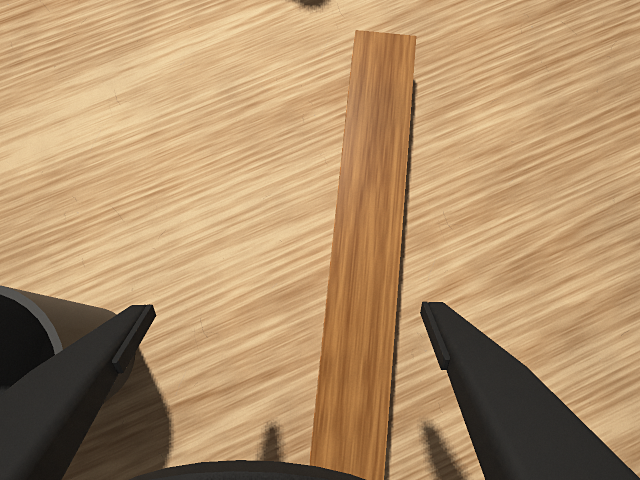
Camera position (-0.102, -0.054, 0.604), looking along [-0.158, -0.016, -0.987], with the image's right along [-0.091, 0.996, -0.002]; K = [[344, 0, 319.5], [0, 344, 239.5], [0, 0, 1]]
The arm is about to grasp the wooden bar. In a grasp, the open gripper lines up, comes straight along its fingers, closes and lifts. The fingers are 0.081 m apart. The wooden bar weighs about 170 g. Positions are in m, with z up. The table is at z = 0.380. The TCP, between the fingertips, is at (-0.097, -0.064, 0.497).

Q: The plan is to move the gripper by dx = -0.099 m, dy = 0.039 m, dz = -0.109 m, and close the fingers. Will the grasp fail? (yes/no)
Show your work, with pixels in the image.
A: Open fingertips: (316, 155) and (439, 154)
Their height above the table: 0.008 m
Way in: clear.
The fingers overlap it by 0.029 m from their tips.
Width at the pads: 0.041 m
Once gripped, the pads press on it about 10° from head-on.
Weight: about 170 g
Center of mass: (364, 237)
The pads can hold that.
Answer: no

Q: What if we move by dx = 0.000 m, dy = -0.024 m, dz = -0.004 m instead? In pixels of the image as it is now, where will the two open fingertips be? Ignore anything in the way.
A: (88, 301) and (342, 299)

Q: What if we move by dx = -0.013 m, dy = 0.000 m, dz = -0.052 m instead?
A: (213, 276) and (389, 274)
